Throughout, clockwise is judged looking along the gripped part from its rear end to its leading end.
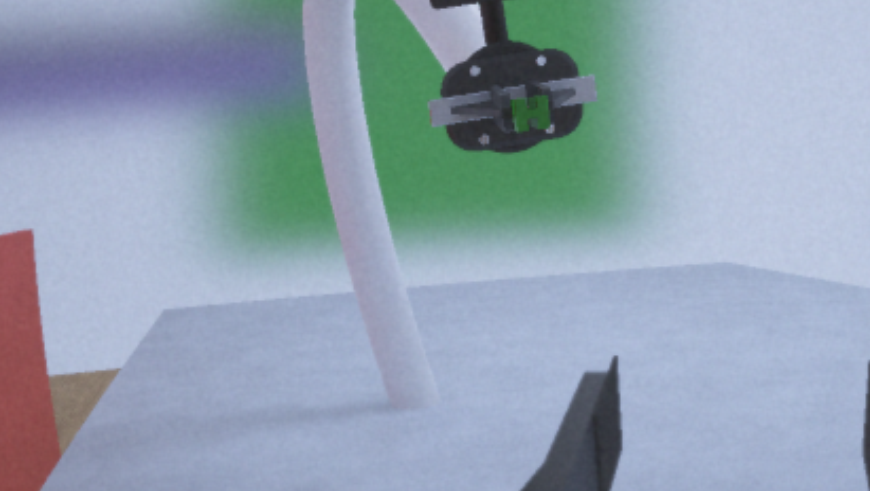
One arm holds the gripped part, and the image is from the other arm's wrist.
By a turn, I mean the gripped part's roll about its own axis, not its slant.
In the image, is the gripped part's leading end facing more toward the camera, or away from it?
Toward
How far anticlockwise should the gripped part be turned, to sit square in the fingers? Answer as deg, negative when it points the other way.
-2
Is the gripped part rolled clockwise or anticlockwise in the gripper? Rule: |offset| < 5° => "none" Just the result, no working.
none
